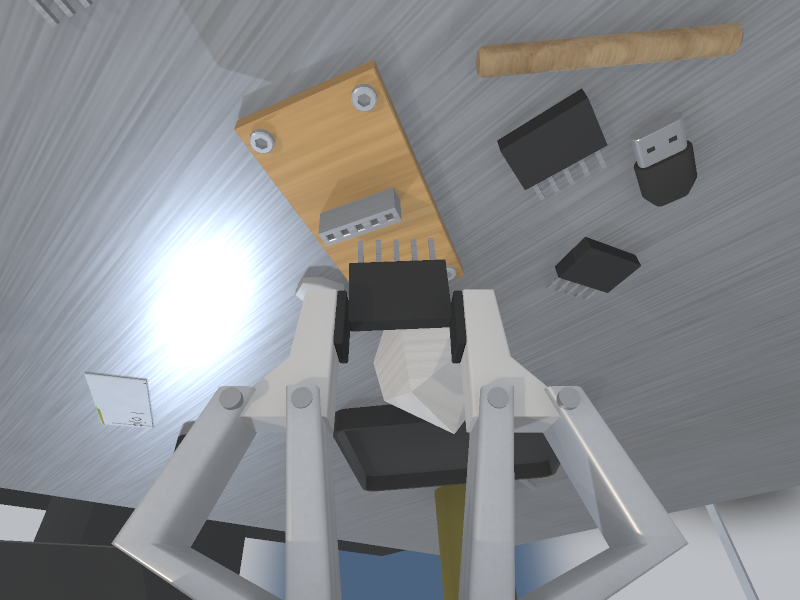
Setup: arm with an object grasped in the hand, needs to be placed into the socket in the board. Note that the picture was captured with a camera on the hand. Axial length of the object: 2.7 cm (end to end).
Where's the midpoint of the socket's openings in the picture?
[359, 227]
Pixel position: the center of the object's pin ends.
[395, 241]
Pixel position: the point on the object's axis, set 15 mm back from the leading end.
[398, 284]
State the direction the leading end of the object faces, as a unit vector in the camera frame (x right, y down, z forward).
[-0.05, -0.86, 0.51]
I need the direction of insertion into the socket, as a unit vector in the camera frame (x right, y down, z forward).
[-0.05, -0.78, 0.63]
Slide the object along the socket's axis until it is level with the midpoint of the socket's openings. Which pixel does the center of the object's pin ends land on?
[394, 215]
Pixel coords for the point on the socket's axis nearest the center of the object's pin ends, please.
[359, 253]
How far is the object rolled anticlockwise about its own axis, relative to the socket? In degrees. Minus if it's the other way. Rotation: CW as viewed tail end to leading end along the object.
-22
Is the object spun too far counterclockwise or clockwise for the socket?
Clockwise
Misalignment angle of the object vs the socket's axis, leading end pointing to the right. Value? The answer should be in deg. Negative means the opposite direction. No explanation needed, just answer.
0
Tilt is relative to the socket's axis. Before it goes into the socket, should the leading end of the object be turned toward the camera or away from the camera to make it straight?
away
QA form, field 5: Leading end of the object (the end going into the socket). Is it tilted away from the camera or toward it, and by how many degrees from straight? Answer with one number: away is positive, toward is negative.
-9°
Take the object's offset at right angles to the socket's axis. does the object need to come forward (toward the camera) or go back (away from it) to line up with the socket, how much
back, 4.9 mm
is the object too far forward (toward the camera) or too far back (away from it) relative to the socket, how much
too far forward, 4.9 mm
